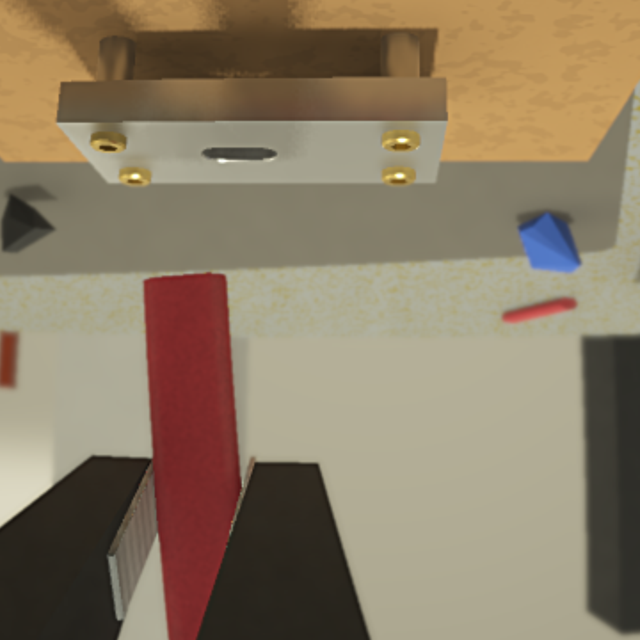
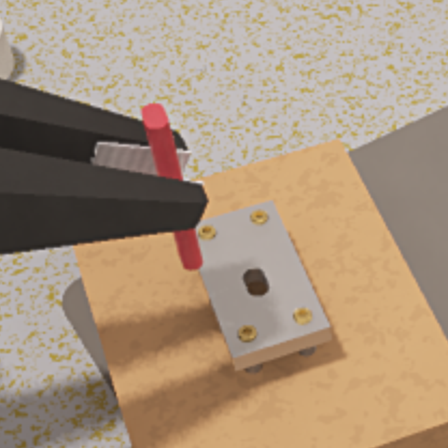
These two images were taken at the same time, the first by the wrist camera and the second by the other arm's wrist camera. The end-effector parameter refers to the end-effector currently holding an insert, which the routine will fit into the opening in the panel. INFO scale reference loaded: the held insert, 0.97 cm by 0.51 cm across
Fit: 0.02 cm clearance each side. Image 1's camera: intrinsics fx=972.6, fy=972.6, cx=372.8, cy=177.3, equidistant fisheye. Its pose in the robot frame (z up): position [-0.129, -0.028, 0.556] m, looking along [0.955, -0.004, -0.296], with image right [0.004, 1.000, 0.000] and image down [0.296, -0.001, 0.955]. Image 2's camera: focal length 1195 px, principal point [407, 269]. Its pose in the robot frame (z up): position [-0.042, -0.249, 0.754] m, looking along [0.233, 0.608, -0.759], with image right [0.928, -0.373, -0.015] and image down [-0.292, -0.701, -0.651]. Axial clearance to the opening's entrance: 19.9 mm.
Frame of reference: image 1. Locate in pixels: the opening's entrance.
[239, 154]

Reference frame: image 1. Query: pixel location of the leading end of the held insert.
[184, 279]

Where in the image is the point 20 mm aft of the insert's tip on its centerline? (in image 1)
[195, 457]

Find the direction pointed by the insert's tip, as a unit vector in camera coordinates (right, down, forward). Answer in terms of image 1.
[-0.10, -0.95, 0.30]

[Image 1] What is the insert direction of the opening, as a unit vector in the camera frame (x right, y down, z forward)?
[0.00, -0.96, 0.30]

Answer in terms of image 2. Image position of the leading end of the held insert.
[190, 257]

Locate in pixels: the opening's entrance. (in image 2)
[255, 281]

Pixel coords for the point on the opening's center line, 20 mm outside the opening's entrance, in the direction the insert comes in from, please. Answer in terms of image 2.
[246, 229]

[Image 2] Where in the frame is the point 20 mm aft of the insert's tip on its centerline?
[174, 195]

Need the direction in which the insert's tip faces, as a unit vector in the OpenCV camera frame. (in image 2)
[0.06, 0.71, 0.70]

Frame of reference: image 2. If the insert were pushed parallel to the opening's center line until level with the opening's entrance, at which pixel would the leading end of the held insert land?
[202, 308]

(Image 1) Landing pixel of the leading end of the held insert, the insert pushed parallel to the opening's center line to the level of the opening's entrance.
[193, 113]

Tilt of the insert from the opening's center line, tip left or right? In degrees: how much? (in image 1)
Left, 5 degrees

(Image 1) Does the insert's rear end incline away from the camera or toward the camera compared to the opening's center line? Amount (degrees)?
Toward, 1 degree

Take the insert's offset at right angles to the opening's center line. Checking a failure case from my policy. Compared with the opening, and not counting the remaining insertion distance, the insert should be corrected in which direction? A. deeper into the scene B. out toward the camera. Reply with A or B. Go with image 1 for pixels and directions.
A
